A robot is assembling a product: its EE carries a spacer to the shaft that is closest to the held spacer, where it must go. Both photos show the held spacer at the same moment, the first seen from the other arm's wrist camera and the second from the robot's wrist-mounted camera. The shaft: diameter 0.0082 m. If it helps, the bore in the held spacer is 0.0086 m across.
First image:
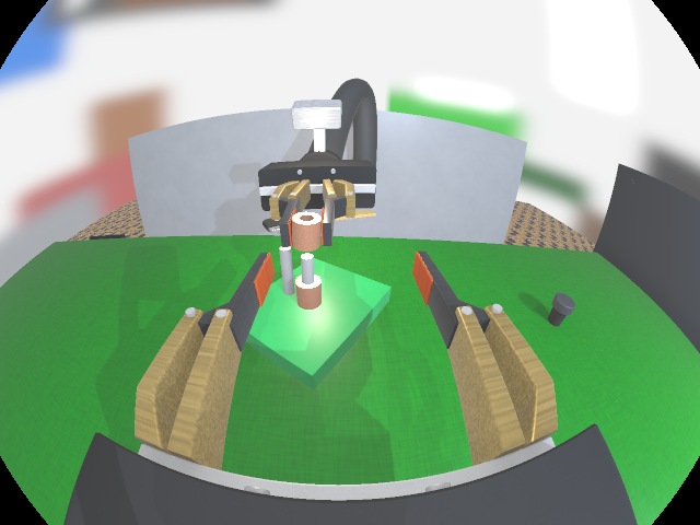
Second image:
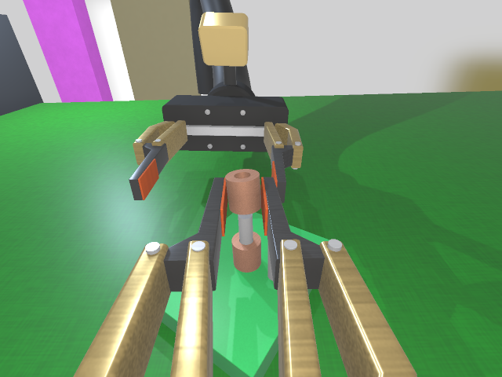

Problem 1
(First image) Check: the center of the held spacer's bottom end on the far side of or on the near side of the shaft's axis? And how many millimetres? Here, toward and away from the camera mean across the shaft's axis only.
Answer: 2.6 mm to the far side
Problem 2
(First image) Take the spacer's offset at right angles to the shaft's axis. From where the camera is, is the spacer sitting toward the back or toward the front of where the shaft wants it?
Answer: back
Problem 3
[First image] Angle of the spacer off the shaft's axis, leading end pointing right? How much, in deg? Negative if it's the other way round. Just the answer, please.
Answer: -2.5
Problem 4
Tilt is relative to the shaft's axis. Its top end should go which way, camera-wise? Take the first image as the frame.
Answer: Away from the camera.
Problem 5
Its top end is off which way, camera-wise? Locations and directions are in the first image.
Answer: Toward the camera.
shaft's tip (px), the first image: (306, 256)
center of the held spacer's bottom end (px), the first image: (306, 244)
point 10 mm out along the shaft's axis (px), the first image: (306, 242)
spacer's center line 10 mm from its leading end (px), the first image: (306, 230)
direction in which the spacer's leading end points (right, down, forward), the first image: [-0.10, 0.81, 0.57]
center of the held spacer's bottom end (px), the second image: (245, 206)
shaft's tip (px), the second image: (245, 214)
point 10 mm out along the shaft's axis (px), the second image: (244, 199)
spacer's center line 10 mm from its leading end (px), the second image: (243, 190)
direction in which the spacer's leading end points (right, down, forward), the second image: [0.08, 0.90, 0.43]
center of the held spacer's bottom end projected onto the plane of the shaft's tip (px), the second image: (246, 217)
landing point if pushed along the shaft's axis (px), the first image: (306, 254)
